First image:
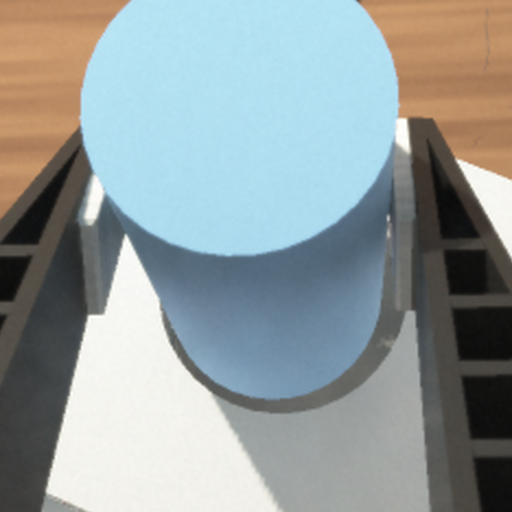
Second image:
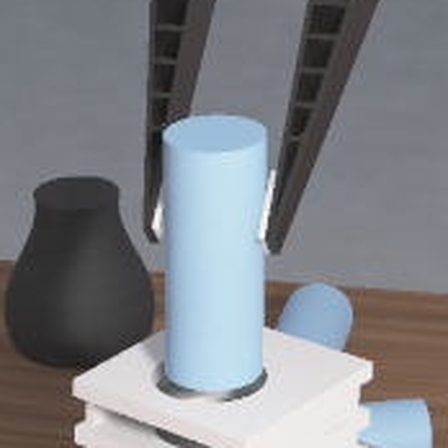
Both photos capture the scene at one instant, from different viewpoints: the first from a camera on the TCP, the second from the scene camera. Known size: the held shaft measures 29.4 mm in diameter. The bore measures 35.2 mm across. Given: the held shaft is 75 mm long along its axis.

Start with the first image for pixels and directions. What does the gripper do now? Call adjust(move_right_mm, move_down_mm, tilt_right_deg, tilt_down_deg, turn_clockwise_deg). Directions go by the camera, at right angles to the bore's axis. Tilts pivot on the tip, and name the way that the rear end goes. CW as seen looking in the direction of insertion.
adjust(1.0, -1.3, 0, 0, 0)
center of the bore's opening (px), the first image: [283, 284]
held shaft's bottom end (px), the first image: [275, 290]
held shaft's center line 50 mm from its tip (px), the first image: [255, 180]
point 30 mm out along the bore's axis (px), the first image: [273, 225]
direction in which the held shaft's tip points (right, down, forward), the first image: [-0.01, 0.44, 0.90]
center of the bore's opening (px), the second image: [209, 376]
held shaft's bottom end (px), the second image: [213, 368]
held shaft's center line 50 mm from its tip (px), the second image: [214, 214]
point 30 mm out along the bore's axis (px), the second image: [210, 285]
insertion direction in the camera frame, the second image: [0.06, 0.83, 0.55]
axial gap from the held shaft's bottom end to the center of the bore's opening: 2.1 mm
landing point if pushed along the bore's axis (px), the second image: [213, 374]
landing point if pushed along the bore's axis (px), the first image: [276, 293]

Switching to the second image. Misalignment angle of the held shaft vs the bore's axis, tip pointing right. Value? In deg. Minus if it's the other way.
0

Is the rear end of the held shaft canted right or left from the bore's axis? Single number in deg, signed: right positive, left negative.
0

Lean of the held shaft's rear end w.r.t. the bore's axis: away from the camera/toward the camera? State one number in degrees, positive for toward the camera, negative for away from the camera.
0

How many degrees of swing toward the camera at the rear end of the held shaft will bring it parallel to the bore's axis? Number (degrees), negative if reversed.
0
